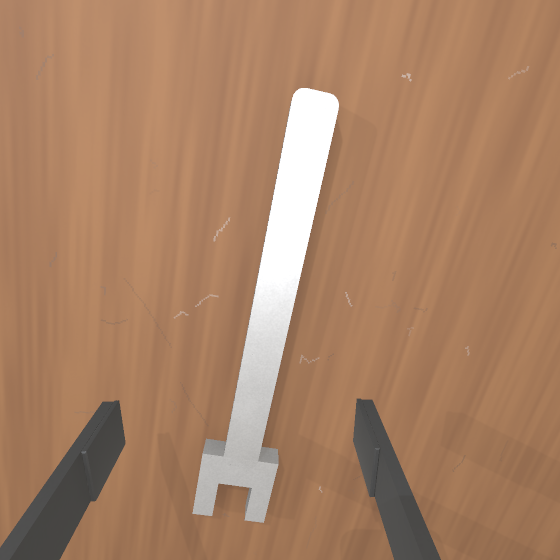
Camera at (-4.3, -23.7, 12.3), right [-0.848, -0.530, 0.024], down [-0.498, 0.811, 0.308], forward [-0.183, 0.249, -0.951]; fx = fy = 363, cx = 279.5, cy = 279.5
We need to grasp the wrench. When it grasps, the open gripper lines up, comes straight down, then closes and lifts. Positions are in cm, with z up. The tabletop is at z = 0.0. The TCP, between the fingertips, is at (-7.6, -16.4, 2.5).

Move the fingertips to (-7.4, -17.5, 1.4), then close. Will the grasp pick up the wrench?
No

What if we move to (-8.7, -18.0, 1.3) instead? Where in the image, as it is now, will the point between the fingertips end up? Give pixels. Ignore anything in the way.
(292, 378)

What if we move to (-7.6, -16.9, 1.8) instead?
(248, 397)
